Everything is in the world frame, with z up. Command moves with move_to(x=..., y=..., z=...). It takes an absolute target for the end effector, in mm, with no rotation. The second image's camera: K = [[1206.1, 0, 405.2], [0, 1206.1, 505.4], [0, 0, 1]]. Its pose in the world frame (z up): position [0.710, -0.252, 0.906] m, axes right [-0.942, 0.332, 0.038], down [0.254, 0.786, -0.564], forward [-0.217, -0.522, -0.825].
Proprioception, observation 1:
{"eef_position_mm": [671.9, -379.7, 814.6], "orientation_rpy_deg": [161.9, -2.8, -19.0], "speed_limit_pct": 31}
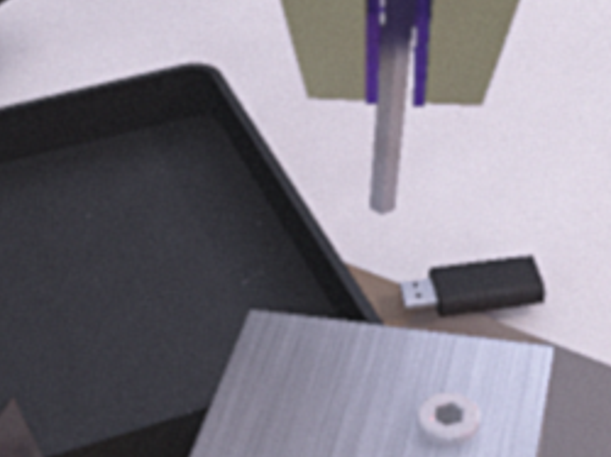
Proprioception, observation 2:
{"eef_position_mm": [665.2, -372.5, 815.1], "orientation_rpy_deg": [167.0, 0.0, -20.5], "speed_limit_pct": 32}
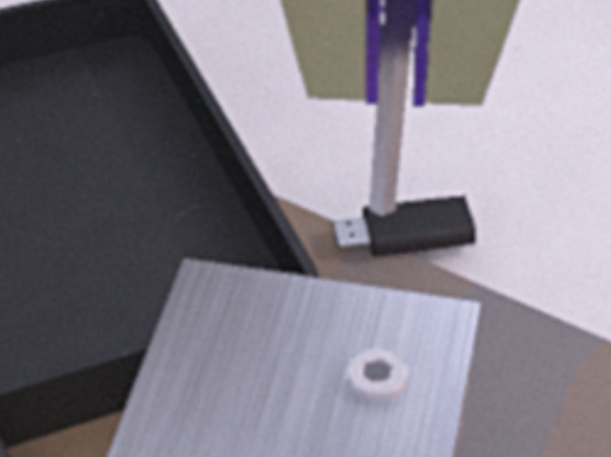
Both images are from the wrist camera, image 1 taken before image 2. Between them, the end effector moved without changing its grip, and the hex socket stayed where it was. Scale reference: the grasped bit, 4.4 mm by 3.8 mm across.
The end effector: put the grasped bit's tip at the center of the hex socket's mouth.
move_to(x=666.7, y=-368.5, z=783.8)
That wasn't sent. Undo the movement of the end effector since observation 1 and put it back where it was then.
move_to(x=671.9, y=-379.7, z=814.6)
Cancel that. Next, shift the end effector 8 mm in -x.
move_to(x=657.2, y=-372.5, z=815.1)
